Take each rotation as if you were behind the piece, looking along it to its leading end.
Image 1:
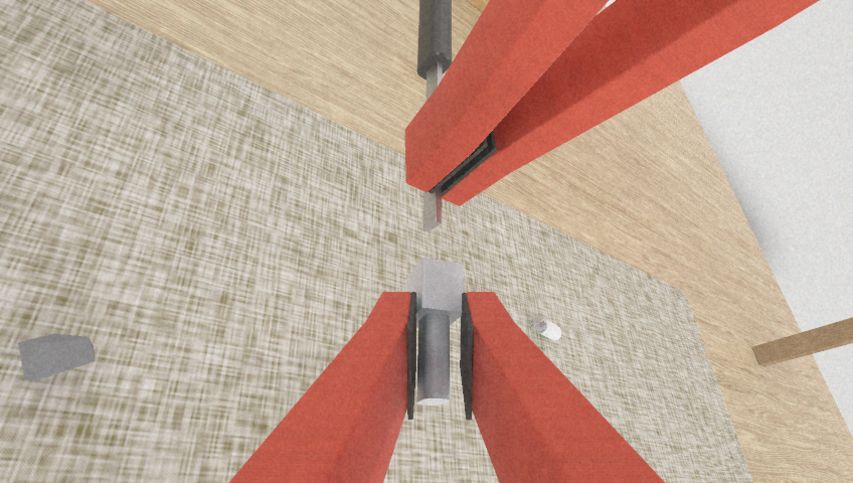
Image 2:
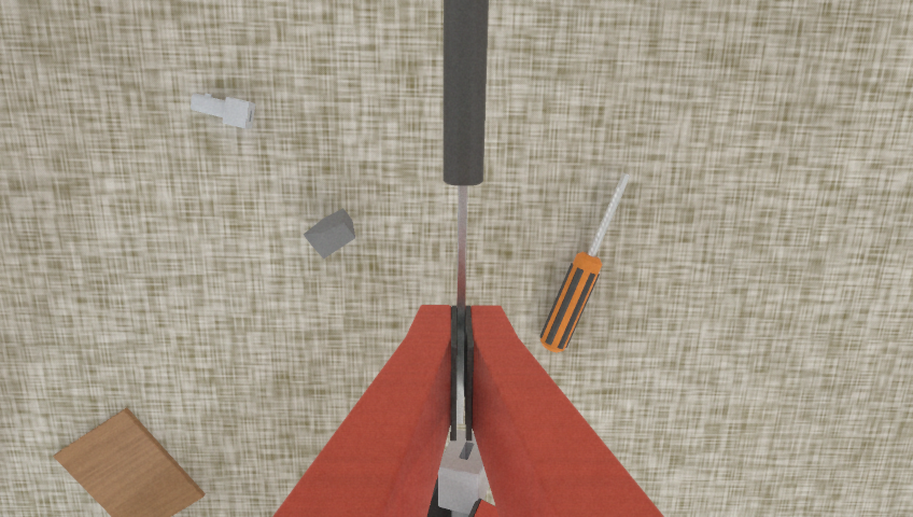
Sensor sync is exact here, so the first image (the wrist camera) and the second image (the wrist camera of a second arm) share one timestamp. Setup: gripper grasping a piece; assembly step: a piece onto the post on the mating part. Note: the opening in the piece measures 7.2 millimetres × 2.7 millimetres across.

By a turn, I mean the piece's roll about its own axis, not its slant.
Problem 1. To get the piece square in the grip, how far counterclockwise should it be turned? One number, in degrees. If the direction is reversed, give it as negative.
19
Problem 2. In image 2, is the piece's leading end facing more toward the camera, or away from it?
toward
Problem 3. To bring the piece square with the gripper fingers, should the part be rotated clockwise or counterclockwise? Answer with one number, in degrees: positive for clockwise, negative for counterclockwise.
-19
